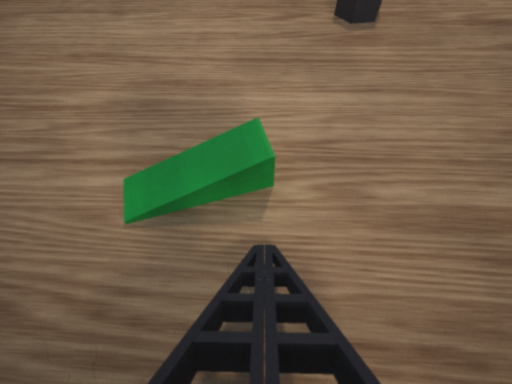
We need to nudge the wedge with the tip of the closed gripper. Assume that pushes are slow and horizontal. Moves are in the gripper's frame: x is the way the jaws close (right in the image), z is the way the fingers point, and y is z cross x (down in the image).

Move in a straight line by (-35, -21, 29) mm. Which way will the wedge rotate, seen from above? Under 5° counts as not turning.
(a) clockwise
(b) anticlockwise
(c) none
a

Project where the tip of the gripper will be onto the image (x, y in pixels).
(200, 184)

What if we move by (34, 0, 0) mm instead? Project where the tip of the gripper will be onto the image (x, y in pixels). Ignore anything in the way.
(336, 249)
